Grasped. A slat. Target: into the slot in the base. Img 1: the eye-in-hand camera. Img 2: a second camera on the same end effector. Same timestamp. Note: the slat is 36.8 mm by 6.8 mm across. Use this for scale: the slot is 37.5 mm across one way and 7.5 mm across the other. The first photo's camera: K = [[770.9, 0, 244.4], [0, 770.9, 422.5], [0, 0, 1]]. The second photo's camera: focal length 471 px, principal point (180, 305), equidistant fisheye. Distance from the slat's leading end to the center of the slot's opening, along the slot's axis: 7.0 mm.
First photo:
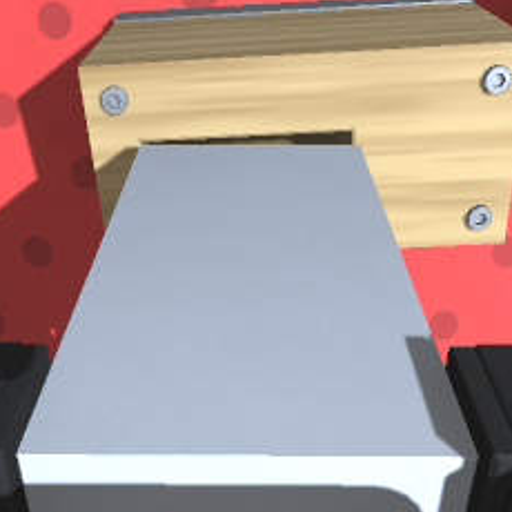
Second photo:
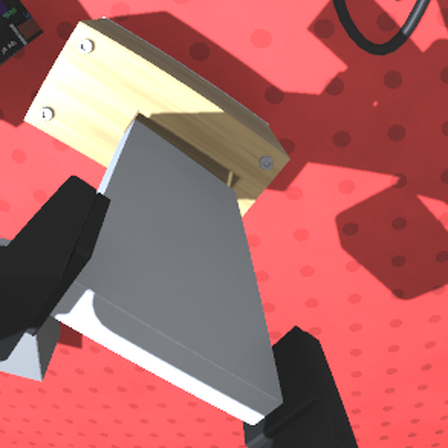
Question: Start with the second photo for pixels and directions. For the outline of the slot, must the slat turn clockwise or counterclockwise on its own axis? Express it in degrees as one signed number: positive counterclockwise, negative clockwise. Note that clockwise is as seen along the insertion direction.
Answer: +3
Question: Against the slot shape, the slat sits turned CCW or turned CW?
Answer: CW
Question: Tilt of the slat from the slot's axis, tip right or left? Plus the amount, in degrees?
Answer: 0 degrees
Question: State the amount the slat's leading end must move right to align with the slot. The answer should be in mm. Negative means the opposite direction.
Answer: +1.3
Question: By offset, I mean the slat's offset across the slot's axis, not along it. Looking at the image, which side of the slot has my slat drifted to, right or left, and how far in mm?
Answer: Left, 1.3 mm
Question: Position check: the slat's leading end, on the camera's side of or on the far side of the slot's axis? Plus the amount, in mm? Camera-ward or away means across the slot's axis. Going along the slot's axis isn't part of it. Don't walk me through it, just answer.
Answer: 0.5 mm to the far side
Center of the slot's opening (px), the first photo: (246, 159)
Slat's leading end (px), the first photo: (250, 164)
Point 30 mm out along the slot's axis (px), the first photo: (244, 222)
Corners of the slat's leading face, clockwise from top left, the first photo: (140, 144), (359, 144), (356, 185), (143, 184)
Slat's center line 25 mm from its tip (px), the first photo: (249, 219)
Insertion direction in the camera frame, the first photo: [0.01, -0.59, 0.81]
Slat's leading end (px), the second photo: (179, 163)
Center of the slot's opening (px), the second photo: (184, 155)
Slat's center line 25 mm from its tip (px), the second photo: (178, 196)
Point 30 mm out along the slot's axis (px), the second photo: (183, 191)
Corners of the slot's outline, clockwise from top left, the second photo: (138, 112), (240, 178), (226, 196), (125, 132)
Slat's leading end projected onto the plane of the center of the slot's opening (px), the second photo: (180, 156)
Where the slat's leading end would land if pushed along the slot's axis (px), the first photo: (250, 152)
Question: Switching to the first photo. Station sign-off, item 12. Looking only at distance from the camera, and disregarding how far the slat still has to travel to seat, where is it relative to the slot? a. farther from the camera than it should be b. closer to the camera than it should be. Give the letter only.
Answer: b
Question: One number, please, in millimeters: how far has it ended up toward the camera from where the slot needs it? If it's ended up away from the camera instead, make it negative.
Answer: +1.2 mm
